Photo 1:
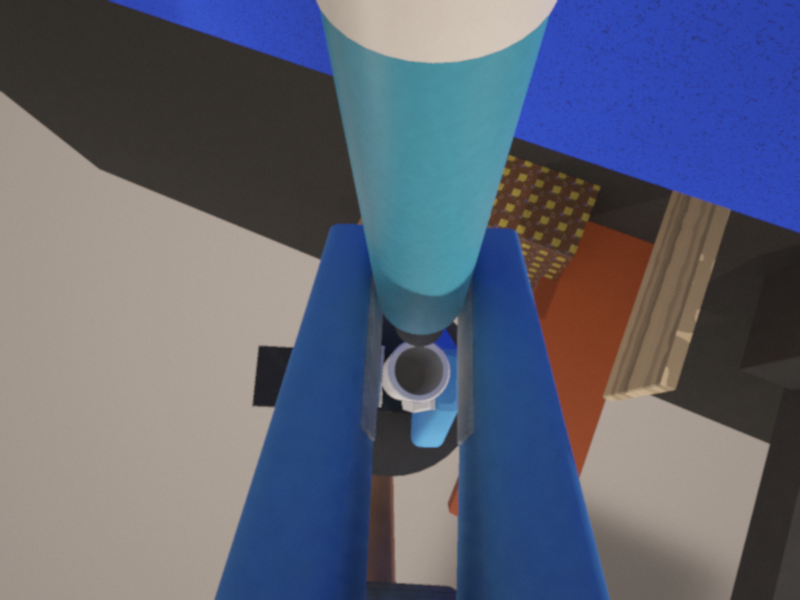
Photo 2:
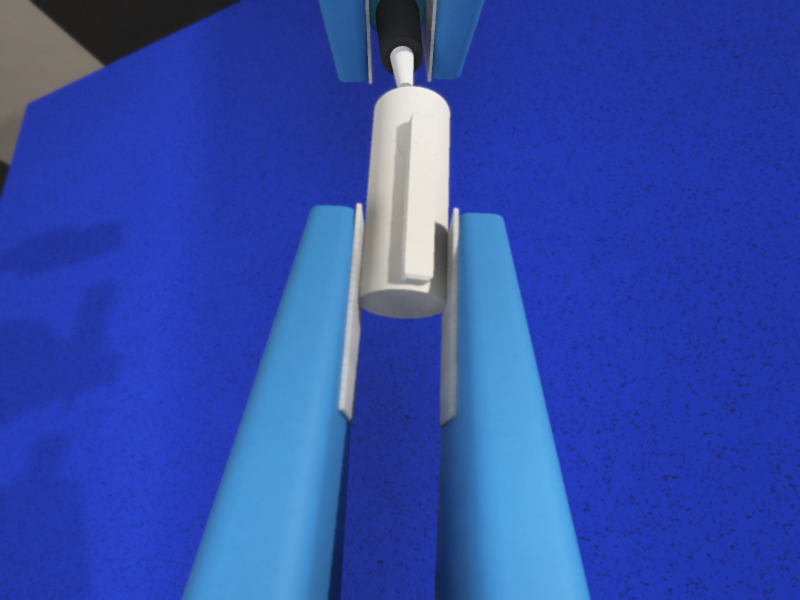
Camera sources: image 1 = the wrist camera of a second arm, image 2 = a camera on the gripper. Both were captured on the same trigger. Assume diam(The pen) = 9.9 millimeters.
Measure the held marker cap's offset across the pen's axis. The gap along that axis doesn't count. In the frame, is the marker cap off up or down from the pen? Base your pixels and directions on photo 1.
down

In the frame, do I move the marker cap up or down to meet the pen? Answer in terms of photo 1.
up

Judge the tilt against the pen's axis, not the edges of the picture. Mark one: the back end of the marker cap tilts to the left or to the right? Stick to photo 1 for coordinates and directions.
left

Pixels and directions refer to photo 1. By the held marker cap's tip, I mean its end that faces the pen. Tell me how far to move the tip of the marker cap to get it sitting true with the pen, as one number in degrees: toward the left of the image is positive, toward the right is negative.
6°

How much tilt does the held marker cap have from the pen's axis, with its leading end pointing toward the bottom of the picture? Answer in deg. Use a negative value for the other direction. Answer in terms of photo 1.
9

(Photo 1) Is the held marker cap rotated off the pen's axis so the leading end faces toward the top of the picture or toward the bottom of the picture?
down
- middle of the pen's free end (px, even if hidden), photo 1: [419, 337]
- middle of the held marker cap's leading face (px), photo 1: [419, 370]
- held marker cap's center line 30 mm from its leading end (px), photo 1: [406, 375]
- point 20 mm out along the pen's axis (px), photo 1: [418, 359]
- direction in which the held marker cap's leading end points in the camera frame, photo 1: [0.08, -0.19, -0.98]
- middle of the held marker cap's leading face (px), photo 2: [411, 113]
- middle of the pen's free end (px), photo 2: [405, 88]
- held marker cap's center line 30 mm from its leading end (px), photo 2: [404, 264]
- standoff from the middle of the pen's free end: 12 mm
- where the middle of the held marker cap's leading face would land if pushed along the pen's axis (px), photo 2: [407, 70]
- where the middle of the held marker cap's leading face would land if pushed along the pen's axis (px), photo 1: [419, 357]

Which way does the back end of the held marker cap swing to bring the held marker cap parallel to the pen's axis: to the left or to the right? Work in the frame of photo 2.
right

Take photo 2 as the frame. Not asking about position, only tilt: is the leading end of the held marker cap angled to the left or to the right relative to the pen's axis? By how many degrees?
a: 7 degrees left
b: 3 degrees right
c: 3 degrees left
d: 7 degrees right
d
